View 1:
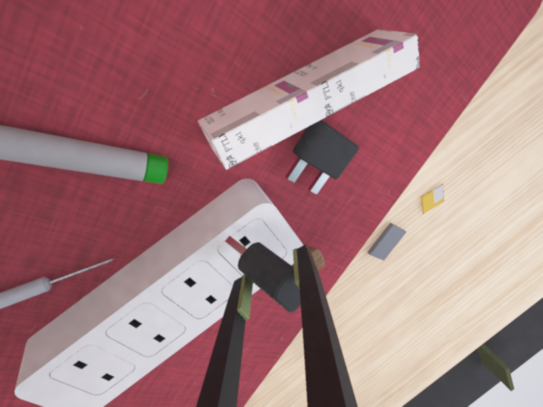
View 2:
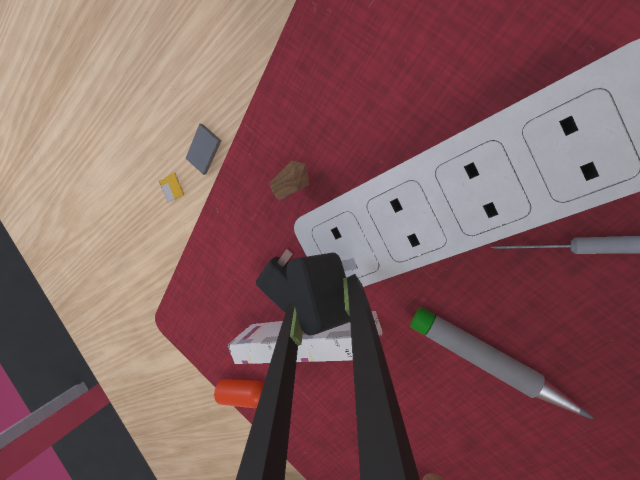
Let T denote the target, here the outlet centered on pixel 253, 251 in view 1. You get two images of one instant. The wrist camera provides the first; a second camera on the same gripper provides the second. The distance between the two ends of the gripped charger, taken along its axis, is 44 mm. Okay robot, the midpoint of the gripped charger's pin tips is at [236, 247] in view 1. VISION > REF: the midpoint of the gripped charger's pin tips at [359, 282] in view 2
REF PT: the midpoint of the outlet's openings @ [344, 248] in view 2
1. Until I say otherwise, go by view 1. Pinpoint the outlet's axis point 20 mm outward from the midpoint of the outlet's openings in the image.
[265, 271]
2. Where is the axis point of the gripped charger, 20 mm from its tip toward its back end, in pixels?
[261, 267]
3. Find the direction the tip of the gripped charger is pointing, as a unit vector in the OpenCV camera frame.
[-0.72, -0.46, 0.53]
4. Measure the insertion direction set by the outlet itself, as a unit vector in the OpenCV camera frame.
[-0.36, -0.48, 0.80]
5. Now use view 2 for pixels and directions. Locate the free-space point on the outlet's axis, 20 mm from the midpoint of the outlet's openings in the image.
[331, 259]
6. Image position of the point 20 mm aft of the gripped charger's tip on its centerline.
[334, 288]
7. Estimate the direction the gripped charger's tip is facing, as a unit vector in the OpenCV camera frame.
[0.76, -0.08, 0.65]
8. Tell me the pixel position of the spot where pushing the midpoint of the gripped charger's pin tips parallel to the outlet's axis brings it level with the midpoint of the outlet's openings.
[364, 274]
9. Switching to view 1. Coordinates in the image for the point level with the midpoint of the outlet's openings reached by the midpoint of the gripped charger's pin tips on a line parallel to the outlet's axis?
[230, 237]
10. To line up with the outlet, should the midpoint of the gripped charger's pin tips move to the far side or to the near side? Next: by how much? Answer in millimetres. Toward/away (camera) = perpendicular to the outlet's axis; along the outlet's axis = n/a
19 mm to the far side
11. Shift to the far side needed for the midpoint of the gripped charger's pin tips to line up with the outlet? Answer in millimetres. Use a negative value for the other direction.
19
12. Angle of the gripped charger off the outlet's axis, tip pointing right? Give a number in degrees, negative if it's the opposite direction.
-21
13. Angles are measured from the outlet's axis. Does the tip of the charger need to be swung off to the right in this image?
Yes.
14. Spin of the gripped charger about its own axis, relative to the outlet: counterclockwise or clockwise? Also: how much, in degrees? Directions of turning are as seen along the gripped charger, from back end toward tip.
0 deg
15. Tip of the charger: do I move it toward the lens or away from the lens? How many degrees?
Away from the lens, 16°
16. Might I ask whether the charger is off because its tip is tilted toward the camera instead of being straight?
Yes
